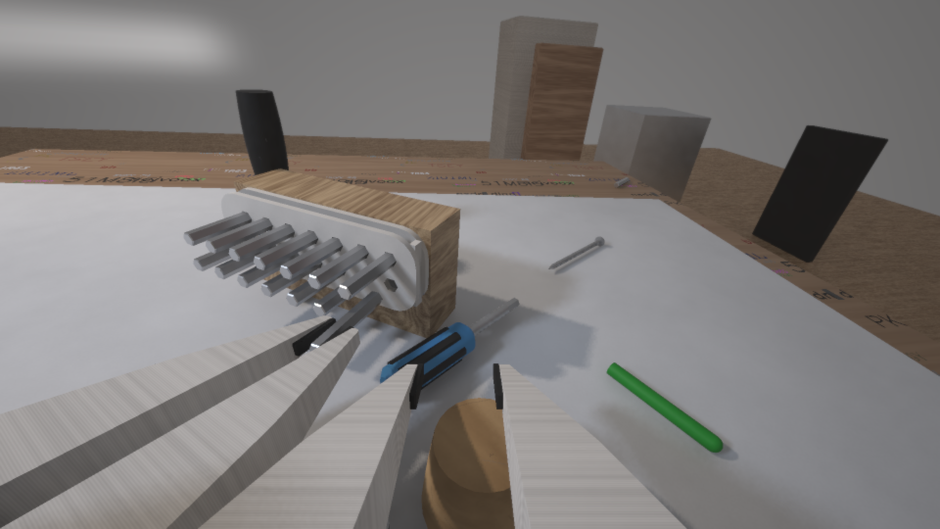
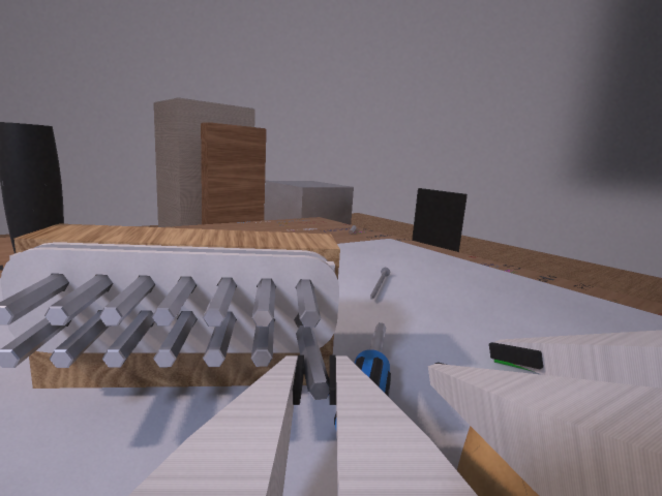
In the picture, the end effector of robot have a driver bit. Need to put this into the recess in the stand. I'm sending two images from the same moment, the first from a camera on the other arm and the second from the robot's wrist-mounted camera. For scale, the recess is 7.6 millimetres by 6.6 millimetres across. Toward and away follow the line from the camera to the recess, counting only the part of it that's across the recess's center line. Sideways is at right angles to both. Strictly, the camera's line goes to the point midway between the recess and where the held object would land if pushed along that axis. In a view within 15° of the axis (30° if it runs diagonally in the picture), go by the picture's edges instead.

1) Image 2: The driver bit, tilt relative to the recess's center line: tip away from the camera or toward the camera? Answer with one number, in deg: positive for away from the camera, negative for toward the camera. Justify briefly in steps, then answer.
If it were straight, the driver bit would be seen about 26° from end-on
It's seen about 26° from end-on
Its rear end leans 26 - 26 = 0°
Final answer: 0
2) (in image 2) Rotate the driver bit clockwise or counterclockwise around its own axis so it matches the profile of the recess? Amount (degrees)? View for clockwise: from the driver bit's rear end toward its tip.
clockwise, 4°
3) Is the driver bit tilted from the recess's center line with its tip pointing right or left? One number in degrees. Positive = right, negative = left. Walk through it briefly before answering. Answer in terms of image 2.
Tip at [304, 332]
30 mm back along its center line: [316, 376]
If it were straight, that would be at [310, 378]
The difference has a component of 6.0 px right
At about 3.47 px/mm, that's 6.0 / 3.47 = 1.7 mm
Its rear end leans asin(1.7 / 30) = 3° that way, so its tip points left
Final answer: -3
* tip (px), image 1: [376, 297]
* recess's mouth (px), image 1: [390, 285]
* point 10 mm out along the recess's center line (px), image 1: [377, 296]
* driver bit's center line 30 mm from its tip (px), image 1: [330, 339]
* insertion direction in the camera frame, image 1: [0.40, -0.44, 0.80]
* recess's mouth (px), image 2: [303, 320]
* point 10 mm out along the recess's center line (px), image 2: [304, 331]
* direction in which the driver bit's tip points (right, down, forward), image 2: [-0.17, -0.22, 0.96]
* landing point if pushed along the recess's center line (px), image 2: [303, 320]
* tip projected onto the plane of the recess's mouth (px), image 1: [390, 285]
